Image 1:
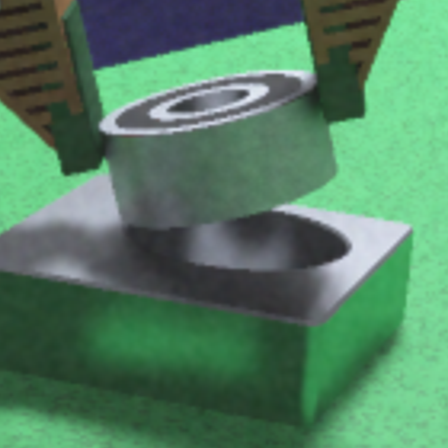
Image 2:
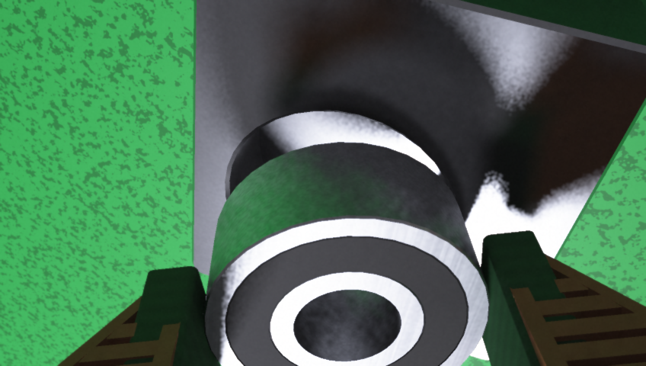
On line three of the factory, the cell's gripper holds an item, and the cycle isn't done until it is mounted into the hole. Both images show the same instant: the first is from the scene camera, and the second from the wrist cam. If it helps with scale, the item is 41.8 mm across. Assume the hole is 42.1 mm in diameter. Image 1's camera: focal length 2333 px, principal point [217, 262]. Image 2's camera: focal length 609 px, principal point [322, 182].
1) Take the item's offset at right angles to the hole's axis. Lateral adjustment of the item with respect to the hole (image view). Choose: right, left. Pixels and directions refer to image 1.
Right
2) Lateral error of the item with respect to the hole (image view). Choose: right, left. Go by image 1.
Left
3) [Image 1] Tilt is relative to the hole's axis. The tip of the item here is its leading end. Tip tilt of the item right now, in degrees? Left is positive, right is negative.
-17°
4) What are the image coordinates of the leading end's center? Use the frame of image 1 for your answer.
[228, 191]
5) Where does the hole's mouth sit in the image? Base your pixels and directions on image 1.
[236, 235]
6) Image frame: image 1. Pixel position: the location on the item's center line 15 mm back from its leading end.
[211, 114]
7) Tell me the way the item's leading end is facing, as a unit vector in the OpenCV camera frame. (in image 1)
[0.21, 0.94, 0.27]
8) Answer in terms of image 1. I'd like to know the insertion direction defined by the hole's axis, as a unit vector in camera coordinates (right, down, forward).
[-0.08, 0.95, 0.29]
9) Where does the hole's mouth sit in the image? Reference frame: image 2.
[337, 214]
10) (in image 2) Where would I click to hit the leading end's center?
[339, 246]
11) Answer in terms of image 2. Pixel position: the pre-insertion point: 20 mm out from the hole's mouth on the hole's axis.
[307, 295]
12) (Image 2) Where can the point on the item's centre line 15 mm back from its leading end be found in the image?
[346, 314]
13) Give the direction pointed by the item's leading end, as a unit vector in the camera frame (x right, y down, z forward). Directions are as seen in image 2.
[-0.04, -0.59, 0.80]
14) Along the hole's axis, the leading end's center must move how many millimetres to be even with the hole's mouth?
8.4 mm
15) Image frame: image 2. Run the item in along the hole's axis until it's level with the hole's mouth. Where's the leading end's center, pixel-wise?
[350, 214]
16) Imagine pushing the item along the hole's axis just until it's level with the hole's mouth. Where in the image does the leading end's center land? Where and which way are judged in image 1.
[224, 234]
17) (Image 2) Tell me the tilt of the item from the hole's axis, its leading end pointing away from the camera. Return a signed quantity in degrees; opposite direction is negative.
6
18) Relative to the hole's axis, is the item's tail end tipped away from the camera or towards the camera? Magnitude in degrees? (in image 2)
Towards, 6 deg
